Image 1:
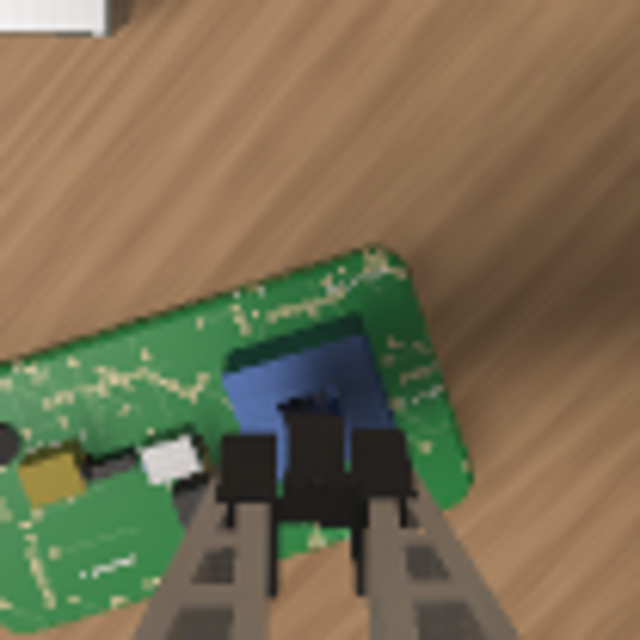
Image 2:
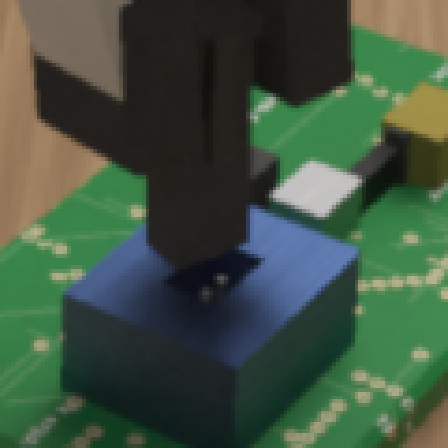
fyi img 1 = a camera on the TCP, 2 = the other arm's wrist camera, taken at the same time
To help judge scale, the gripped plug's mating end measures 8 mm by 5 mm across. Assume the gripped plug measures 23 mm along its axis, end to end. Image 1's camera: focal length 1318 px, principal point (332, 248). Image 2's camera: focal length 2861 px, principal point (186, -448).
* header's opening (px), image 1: (310, 411)
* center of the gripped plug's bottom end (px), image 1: (314, 428)
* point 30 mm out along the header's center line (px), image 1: (307, 507)
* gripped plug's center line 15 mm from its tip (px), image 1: (314, 477)
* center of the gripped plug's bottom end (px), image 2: (197, 246)
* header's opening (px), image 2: (214, 271)
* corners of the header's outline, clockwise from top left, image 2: (161, 283), (213, 237), (266, 259), (214, 305)
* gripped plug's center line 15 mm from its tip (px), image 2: (199, 100)
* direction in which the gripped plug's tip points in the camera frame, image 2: [-0.01, 0.94, 0.35]
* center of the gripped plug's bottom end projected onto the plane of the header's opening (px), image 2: (196, 263)
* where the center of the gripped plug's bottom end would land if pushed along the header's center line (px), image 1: (314, 423)
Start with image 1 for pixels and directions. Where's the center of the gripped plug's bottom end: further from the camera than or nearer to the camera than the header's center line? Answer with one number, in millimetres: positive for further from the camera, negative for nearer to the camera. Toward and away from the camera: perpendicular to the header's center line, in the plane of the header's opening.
1.8
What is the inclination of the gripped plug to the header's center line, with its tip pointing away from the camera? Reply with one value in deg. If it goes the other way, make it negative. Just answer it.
-2
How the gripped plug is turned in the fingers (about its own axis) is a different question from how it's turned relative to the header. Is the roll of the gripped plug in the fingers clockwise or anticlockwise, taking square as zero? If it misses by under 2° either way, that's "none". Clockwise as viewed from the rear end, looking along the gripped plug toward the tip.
clockwise
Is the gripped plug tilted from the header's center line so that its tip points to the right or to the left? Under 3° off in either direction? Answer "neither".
neither
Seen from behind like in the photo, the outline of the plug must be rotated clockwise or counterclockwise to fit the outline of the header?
counterclockwise
